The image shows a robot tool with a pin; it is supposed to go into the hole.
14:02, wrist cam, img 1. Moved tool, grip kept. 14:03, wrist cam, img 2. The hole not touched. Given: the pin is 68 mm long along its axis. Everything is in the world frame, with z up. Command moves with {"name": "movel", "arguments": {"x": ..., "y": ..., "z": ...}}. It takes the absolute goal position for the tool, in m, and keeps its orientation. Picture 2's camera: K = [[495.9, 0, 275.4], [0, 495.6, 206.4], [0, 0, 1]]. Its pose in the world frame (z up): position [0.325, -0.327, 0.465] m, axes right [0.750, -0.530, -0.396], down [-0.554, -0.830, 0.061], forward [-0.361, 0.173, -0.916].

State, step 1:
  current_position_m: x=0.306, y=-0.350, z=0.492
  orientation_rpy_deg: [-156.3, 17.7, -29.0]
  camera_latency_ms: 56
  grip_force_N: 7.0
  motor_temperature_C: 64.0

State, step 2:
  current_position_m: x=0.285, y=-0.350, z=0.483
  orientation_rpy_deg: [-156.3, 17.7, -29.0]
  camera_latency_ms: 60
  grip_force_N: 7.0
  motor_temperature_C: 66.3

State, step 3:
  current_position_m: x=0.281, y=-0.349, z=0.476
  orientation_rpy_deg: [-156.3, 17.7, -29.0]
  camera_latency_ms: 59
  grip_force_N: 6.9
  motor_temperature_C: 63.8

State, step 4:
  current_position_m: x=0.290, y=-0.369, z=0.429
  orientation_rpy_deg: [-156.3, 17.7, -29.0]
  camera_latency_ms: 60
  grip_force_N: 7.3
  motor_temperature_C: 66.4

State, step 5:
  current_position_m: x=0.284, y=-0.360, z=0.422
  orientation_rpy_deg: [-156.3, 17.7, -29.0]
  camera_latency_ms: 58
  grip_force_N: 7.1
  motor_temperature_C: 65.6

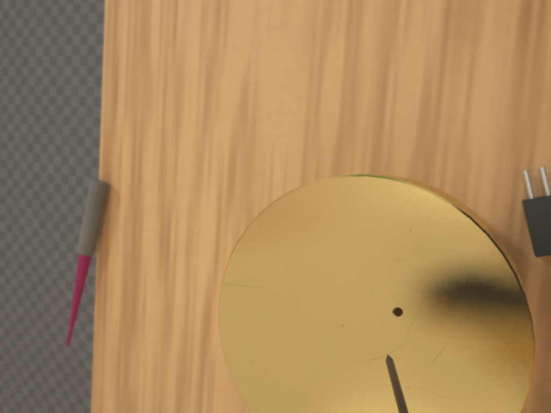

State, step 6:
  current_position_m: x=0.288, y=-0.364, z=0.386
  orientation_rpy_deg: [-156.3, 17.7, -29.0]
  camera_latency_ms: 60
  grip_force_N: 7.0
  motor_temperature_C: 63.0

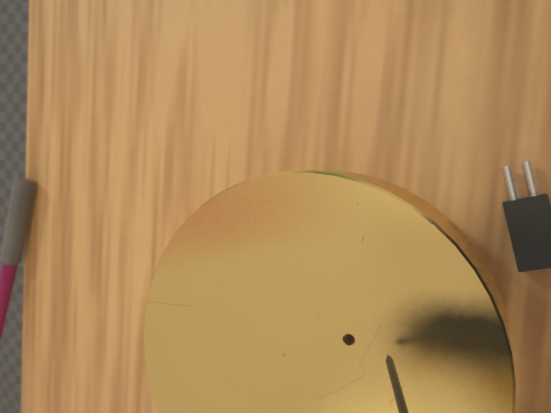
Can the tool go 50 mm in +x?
{"name": "movel", "arguments": {"x": 0.338, "y": -0.364, "z": 0.386}}
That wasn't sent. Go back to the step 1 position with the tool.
{"name": "movel", "arguments": {"x": 0.306, "y": -0.350, "z": 0.492}}
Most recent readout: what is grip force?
7.0 N
